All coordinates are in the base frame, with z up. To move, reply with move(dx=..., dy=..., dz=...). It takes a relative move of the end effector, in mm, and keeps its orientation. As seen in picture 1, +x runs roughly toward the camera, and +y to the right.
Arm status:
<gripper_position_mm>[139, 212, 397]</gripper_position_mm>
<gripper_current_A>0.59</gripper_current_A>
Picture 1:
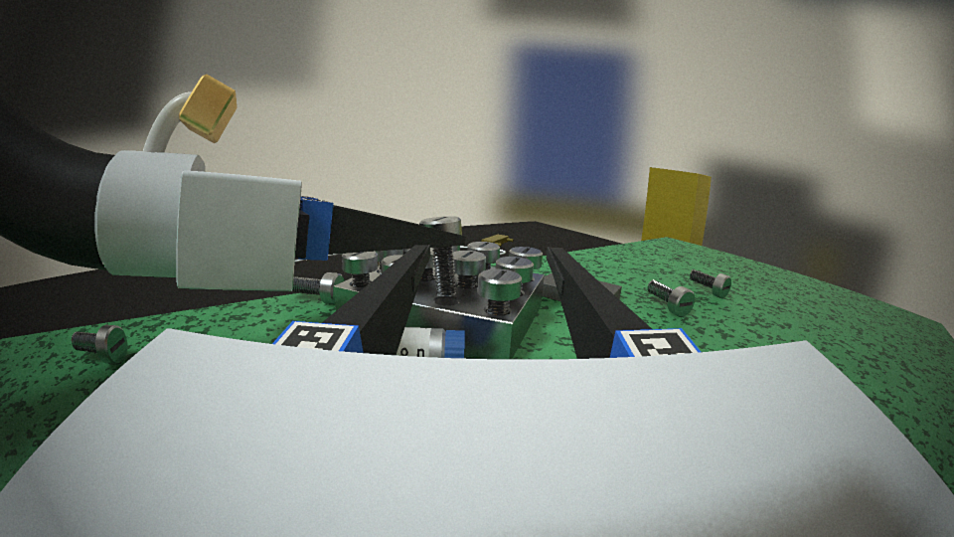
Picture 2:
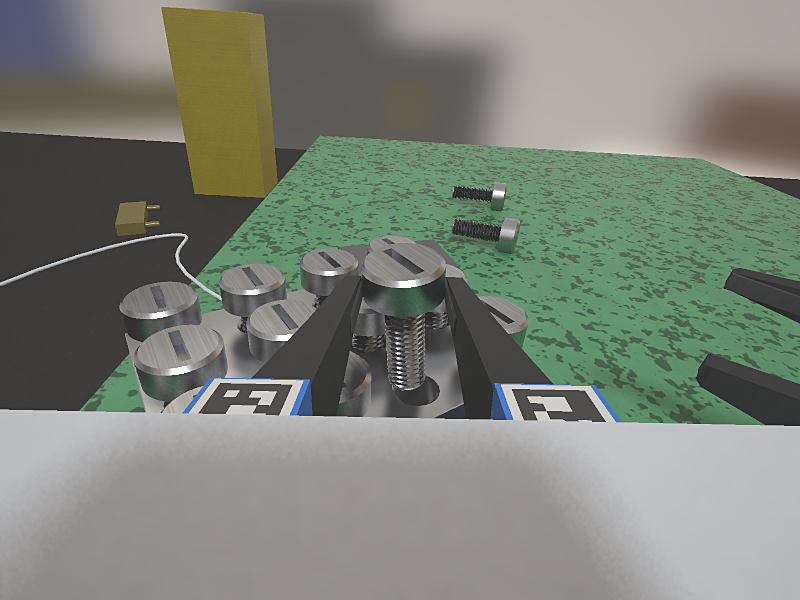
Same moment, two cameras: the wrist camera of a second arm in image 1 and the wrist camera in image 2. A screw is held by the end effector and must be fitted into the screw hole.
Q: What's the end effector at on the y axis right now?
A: 212 mm
